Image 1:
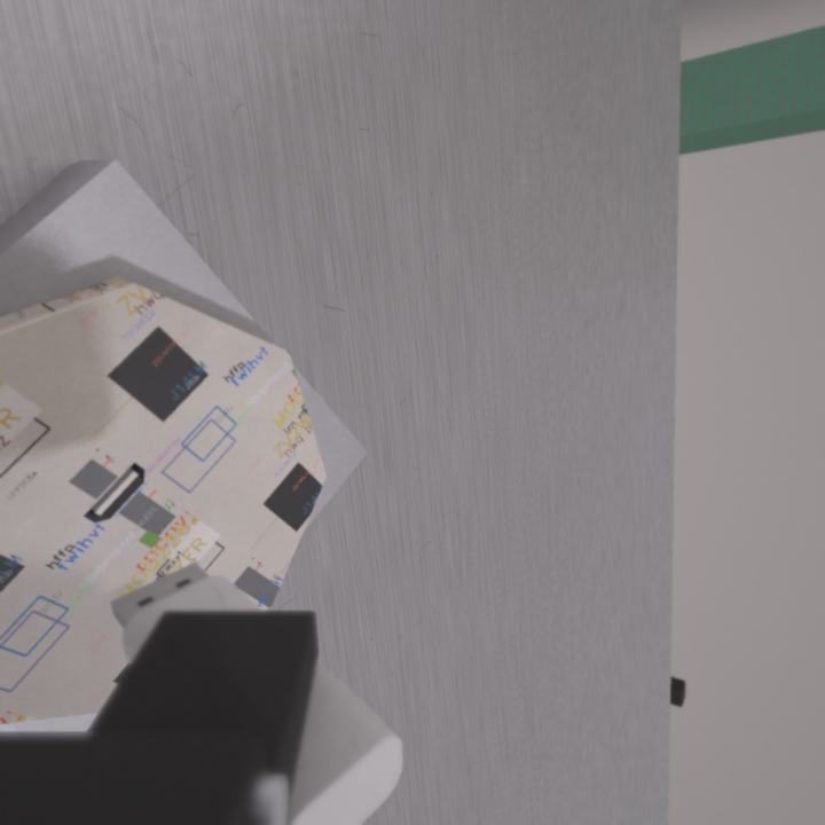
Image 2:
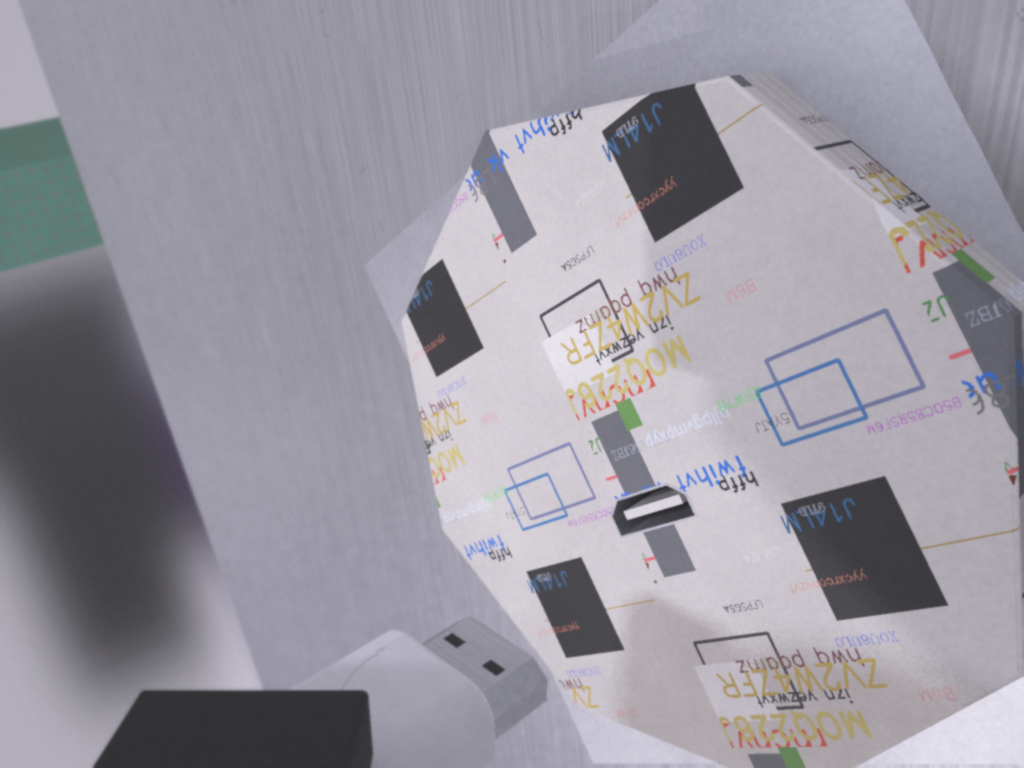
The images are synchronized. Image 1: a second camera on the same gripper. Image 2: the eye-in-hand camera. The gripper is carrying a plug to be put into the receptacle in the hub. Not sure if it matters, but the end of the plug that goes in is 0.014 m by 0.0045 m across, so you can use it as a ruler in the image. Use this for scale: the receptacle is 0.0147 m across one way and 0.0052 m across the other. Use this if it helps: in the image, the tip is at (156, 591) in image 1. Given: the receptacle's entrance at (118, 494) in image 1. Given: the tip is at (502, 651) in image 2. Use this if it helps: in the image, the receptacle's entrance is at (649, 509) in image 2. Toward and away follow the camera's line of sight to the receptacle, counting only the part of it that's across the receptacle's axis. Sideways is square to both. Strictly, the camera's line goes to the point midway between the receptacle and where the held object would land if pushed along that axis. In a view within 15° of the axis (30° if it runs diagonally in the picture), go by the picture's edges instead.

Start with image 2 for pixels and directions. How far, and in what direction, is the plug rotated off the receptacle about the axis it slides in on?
35 degrees clockwise

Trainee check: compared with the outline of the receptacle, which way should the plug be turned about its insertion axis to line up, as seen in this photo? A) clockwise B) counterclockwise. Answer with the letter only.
B

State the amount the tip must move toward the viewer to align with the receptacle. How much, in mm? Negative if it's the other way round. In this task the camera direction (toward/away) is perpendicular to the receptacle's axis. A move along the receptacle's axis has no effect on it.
-4.0

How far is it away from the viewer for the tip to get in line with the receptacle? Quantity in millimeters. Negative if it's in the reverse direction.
4.0

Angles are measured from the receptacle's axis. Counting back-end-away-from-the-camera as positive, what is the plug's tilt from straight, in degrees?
2 degrees

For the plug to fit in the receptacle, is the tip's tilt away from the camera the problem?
No

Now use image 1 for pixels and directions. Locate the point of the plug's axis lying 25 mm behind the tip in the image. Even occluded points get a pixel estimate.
(230, 675)

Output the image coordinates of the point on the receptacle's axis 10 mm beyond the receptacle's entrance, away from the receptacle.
(134, 513)

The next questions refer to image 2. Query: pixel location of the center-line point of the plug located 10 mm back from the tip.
(433, 698)

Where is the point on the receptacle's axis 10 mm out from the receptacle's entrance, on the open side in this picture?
(606, 537)

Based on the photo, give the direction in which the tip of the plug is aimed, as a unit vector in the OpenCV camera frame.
[0.71, -0.29, 0.65]

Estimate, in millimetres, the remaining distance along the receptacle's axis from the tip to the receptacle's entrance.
36.7 mm

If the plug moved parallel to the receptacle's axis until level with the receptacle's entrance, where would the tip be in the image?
(683, 523)

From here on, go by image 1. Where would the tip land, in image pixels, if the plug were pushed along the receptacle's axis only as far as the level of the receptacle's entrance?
(89, 505)

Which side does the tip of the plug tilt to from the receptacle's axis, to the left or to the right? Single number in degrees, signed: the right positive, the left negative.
-2

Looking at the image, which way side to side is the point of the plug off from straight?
Left

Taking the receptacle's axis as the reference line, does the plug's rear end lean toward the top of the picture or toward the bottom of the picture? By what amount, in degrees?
up, 1°

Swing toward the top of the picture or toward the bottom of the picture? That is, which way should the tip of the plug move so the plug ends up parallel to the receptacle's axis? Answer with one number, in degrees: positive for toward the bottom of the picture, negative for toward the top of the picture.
-1
